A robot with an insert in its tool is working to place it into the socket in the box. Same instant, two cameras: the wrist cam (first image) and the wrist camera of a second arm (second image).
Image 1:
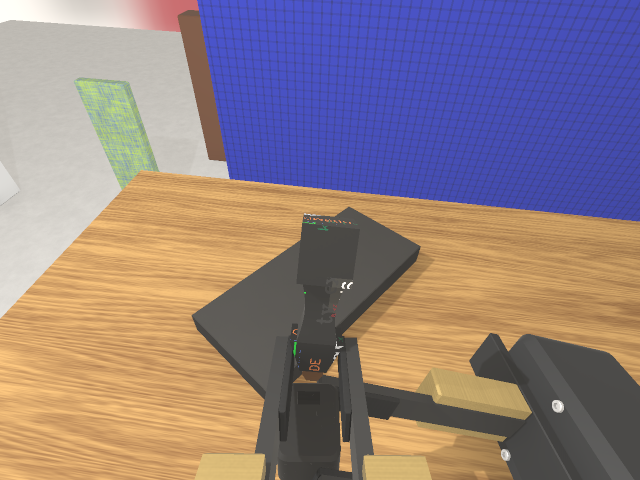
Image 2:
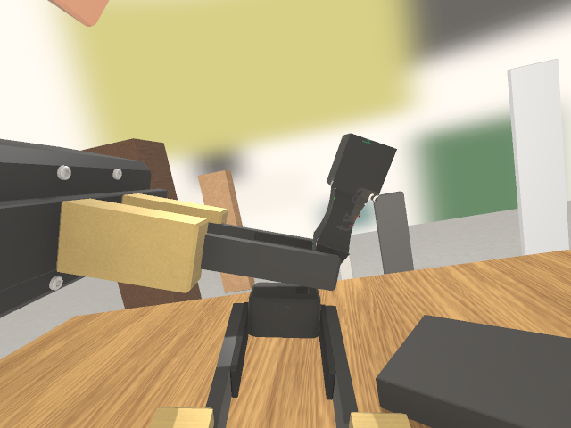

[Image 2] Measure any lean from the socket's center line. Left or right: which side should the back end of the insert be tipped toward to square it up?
Left
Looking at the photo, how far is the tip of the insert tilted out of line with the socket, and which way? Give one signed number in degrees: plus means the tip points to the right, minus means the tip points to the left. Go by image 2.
-17.0°
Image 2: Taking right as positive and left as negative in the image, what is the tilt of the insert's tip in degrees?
-17.0°
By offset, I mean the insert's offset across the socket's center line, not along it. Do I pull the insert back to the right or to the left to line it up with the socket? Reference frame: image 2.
left
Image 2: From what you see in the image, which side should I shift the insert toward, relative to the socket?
The left
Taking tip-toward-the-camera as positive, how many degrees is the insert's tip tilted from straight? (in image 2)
-3.9 degrees
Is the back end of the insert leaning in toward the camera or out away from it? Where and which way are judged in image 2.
toward
